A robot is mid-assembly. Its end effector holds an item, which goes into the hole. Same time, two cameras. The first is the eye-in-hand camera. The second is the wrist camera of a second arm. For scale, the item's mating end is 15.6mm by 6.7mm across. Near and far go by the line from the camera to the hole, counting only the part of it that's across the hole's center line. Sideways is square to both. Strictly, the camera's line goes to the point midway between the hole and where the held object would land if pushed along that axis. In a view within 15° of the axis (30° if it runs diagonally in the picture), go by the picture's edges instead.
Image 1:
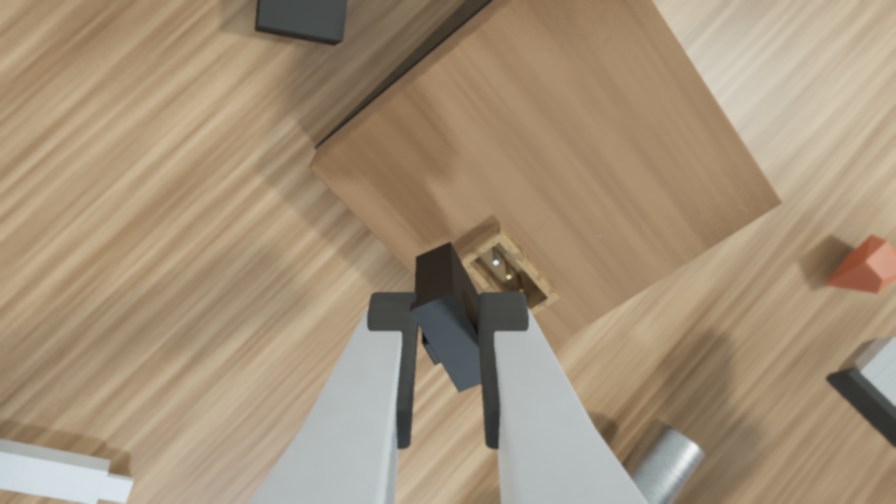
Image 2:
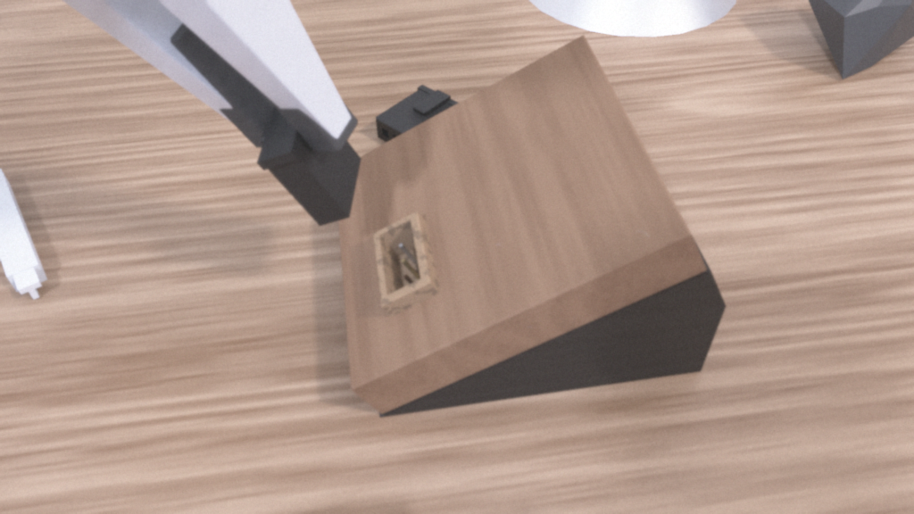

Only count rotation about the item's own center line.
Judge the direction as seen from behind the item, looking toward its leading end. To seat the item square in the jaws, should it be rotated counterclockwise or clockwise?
clockwise
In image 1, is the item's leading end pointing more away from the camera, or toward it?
away
